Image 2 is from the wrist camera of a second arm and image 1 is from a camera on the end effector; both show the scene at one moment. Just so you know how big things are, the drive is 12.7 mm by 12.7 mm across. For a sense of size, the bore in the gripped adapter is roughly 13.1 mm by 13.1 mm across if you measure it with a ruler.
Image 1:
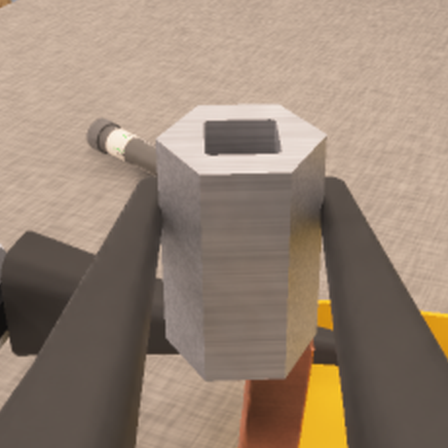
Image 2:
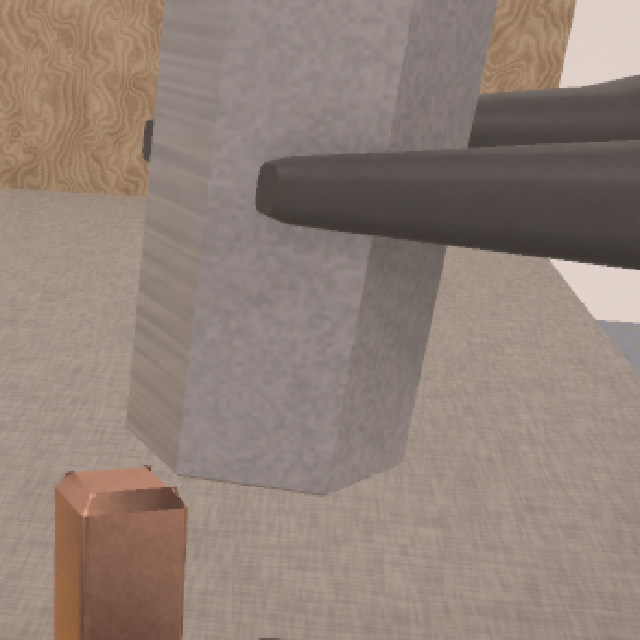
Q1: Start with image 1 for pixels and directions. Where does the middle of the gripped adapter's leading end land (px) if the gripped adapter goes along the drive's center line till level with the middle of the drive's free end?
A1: (239, 358)

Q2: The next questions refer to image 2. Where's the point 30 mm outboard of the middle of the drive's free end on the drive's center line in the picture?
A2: (127, 201)

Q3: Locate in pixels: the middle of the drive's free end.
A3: (120, 479)

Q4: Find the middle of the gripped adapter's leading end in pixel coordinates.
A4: (261, 446)

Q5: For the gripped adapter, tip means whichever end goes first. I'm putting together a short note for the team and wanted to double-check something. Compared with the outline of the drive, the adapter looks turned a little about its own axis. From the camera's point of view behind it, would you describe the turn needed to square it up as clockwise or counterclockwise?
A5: Clockwise

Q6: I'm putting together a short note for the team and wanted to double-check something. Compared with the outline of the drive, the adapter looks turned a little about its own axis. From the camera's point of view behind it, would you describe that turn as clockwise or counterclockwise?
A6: Counterclockwise

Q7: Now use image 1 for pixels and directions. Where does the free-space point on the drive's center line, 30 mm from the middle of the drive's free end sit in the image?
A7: (300, 200)

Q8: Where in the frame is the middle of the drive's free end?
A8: (284, 323)

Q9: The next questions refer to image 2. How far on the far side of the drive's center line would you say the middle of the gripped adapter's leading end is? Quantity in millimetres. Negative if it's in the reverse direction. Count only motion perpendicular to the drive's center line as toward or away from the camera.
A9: -4.6

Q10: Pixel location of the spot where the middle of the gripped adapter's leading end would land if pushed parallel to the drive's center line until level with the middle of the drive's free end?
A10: (257, 495)

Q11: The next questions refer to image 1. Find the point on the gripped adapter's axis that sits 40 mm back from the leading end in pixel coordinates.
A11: (241, 159)

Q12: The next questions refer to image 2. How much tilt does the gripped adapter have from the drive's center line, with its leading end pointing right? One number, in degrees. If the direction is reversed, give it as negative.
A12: -4

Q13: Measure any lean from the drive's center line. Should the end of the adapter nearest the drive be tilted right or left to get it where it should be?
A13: right

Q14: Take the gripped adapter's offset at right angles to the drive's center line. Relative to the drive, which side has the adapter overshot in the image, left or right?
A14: Right

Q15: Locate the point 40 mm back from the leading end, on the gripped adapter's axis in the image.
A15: (321, 34)

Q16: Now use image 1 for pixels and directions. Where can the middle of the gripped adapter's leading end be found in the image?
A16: (241, 336)

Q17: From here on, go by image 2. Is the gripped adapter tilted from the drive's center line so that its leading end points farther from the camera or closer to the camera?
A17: Farther

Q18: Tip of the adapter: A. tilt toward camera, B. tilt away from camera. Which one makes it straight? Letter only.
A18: A

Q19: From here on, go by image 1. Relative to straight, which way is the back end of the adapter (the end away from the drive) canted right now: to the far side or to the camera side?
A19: Camera side
